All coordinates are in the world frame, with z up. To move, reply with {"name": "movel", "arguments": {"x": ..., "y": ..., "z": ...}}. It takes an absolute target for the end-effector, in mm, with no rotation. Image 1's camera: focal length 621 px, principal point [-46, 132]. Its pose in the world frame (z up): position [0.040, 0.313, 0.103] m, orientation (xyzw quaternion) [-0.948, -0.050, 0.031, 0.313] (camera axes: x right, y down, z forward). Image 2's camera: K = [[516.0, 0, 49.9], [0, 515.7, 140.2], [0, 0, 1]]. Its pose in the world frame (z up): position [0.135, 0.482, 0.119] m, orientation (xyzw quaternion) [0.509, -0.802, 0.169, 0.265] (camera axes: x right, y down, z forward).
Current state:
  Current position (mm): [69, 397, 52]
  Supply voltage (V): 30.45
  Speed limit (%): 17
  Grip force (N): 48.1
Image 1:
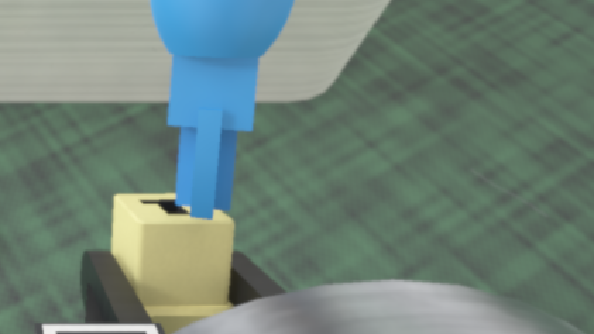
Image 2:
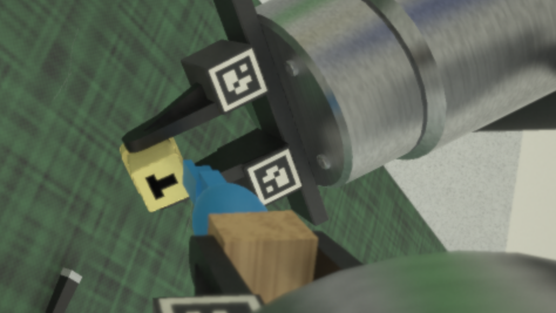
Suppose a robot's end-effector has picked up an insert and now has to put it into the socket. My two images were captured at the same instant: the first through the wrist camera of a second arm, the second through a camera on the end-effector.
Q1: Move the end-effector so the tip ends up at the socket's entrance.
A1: {"name": "movel", "arguments": {"x": 67, "y": 403, "z": 43}}
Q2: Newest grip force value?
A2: 48.1 N
